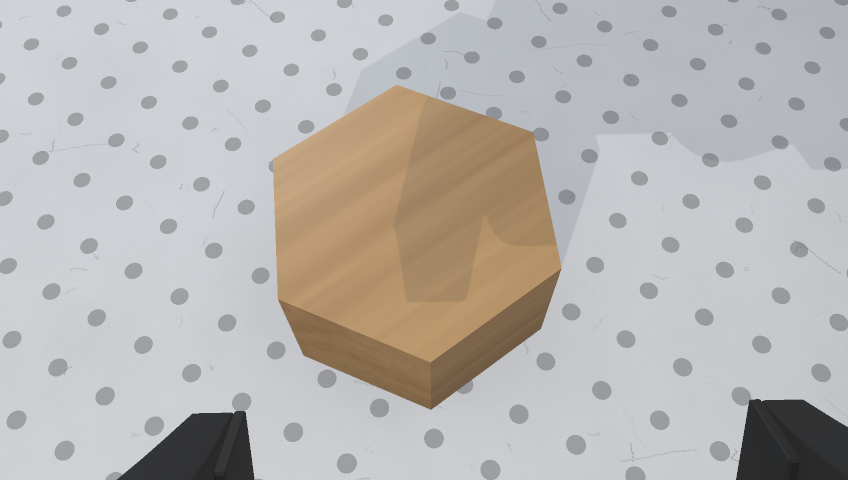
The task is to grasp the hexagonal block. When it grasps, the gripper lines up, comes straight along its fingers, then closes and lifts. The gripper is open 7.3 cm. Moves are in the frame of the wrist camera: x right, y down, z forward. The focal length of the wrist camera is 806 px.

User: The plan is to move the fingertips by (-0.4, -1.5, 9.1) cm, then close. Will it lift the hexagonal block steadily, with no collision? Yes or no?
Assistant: No
